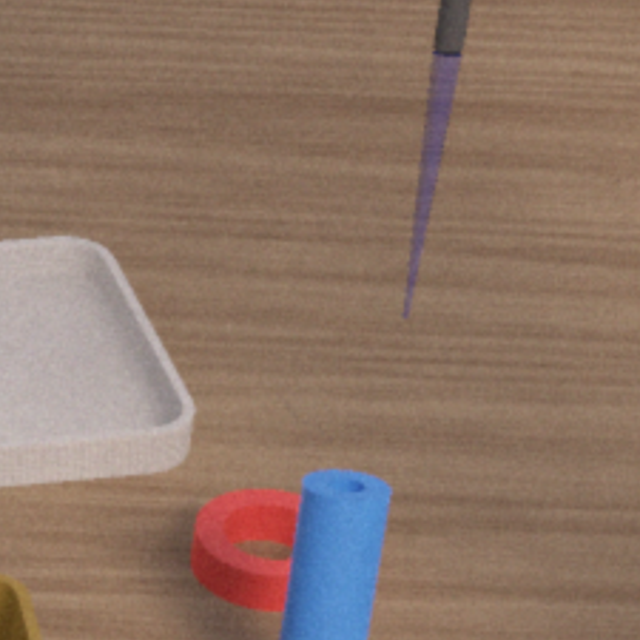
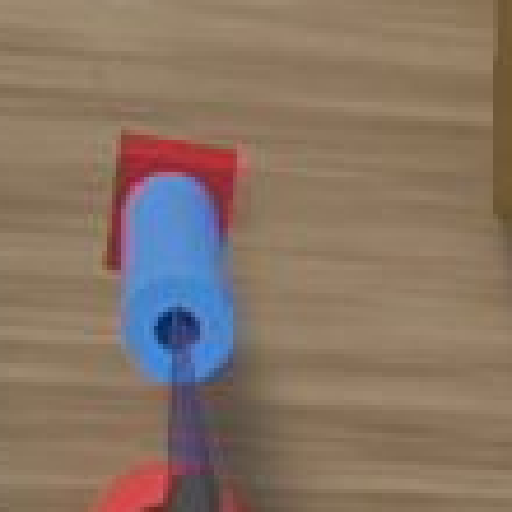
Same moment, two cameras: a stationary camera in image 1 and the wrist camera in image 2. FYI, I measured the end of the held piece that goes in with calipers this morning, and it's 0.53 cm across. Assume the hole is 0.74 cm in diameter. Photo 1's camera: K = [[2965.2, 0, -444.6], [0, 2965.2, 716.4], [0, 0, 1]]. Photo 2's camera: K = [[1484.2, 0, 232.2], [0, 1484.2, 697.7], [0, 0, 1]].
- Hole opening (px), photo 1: [346, 485]
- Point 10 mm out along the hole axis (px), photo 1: [353, 439]
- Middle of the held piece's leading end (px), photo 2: [177, 310]
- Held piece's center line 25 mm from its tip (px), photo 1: [425, 191]
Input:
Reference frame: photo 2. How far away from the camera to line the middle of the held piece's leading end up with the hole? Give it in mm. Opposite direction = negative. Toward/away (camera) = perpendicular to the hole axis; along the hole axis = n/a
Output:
18.7
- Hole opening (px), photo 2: [177, 330]
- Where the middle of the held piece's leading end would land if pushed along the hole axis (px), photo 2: [169, 211]
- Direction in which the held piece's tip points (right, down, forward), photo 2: [-0.06, -0.57, 0.82]
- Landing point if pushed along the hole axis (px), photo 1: [373, 520]
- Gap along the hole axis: 42.3 mm
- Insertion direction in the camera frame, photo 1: [-0.03, 0.90, 0.44]
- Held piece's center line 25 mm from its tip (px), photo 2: [183, 387]
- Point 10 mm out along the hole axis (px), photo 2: [179, 354]
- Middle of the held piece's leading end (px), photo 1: [405, 317]
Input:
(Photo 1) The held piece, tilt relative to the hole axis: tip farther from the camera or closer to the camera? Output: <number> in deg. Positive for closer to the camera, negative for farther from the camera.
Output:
0.0
